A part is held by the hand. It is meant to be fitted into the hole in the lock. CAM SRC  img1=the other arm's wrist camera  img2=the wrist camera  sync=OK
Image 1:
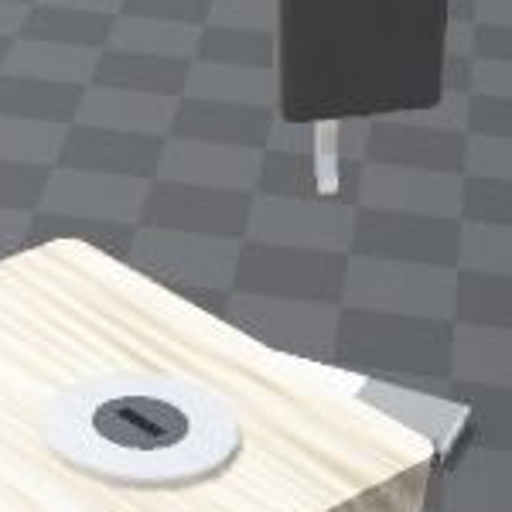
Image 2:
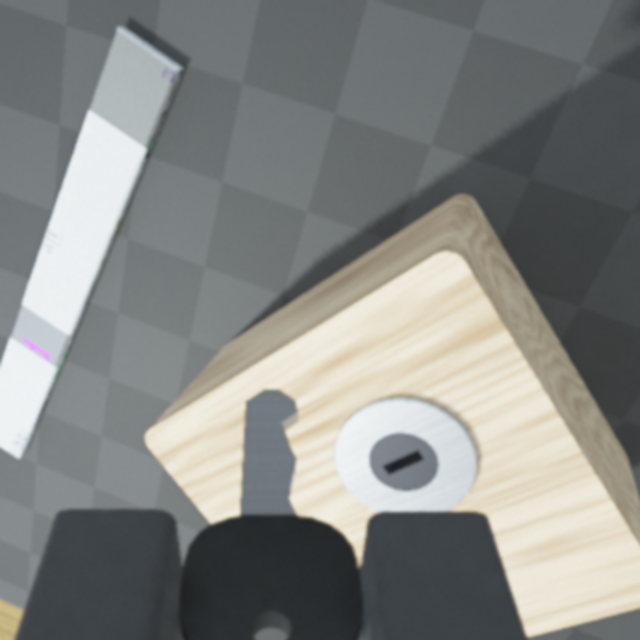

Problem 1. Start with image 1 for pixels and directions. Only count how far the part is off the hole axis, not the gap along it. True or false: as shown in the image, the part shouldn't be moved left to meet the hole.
False
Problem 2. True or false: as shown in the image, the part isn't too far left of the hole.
True
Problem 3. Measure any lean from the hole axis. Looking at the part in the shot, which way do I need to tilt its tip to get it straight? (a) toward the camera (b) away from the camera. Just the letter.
a
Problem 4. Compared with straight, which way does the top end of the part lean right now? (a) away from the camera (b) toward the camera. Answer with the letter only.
b
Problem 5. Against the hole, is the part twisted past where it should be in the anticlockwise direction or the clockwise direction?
clockwise
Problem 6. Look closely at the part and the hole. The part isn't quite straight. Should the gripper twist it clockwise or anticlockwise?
anticlockwise
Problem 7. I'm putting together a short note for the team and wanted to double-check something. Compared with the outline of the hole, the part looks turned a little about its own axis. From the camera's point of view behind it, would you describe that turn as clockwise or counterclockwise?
Clockwise
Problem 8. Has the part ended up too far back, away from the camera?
Yes
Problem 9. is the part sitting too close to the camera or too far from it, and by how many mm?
too far from the camera, 24 mm
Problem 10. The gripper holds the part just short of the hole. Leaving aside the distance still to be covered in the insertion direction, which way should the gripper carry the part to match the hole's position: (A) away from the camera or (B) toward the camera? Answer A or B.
B
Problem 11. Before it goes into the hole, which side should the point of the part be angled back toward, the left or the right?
It should be angled back toward the left.
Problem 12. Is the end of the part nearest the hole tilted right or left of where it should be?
right
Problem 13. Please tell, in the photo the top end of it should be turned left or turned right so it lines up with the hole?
right
